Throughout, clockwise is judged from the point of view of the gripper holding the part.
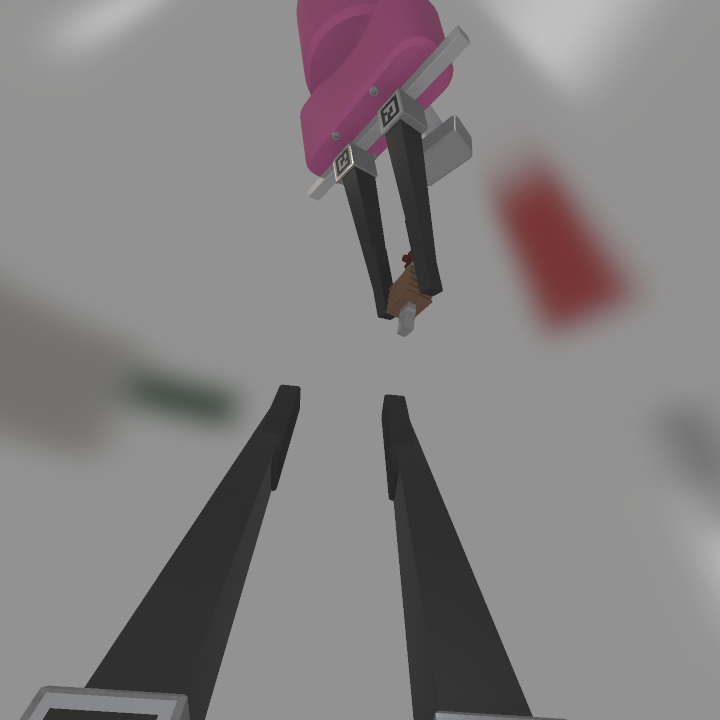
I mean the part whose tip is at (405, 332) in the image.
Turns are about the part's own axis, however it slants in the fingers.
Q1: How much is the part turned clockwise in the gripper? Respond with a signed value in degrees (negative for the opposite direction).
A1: 14
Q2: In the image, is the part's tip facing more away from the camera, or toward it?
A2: Toward
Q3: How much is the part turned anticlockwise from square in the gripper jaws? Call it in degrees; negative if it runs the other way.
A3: -14
